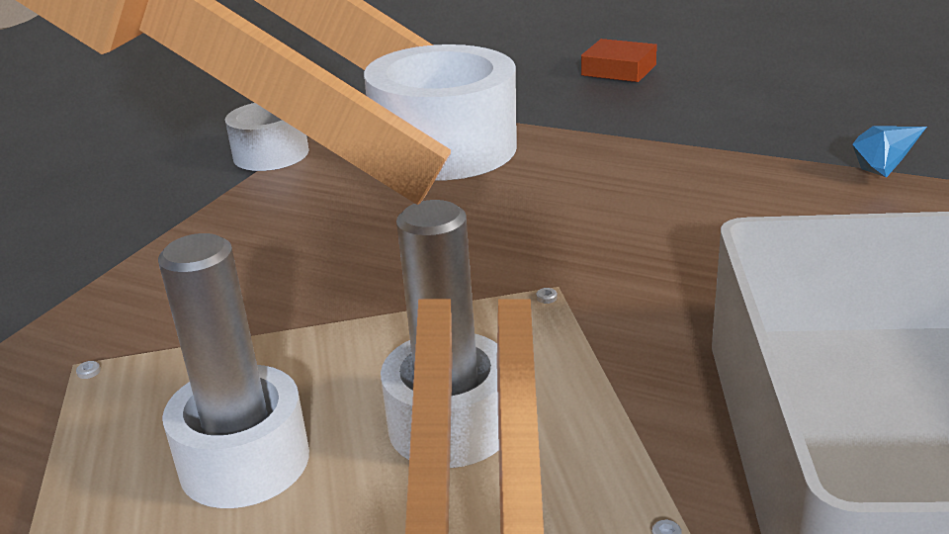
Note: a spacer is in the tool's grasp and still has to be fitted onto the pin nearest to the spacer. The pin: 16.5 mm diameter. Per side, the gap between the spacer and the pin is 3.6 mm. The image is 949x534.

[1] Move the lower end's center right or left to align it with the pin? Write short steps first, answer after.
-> Lower end at [444, 149], pin at [430, 213]
Gap along the axis ≈ 14.0 mm
Pushed straight on, it lands at [448, 203]
Its miss has a component of 18.6 px right
Scale that way ≈ 4.23 px/mm
Offset = 18.6 / 4.23 = 4.4 mm
So: Left

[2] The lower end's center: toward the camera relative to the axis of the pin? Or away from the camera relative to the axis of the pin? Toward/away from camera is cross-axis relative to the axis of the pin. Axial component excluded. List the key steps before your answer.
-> Lower end at [444, 149], pin at [430, 213]
Gap along the axis ≈ 14.0 mm
Pushed straight on, it lands at [448, 203]
Its miss has a component of 8.3 px away from the camera
Scale that way ≈ 1.93 px/mm
Offset = 8.3 / 1.93 = 4.3 mm
So: Away

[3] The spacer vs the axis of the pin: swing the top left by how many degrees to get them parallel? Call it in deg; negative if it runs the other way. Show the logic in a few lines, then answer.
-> Lower end at [444, 149]
10 mm back along its center line: [441, 108]
If it were straight, that would be at [440, 108]
The difference has a component of 1.1 px right
At about 4.42 px/mm, that's 1.1 / 4.42 = 0.2 mm
Its top leans asin(0.2 / 10) = 1° that way, so its lower end points left
So: 1

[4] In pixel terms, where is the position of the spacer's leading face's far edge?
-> [441, 121]

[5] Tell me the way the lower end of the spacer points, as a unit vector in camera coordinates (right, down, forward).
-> [0.03, 0.86, 0.52]

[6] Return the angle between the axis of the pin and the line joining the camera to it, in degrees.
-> 63 degrees

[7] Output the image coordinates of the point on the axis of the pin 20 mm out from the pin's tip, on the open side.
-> [423, 134]

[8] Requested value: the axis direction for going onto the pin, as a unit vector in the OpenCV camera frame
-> [0.06, 0.86, 0.51]

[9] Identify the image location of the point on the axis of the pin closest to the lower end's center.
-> [425, 158]
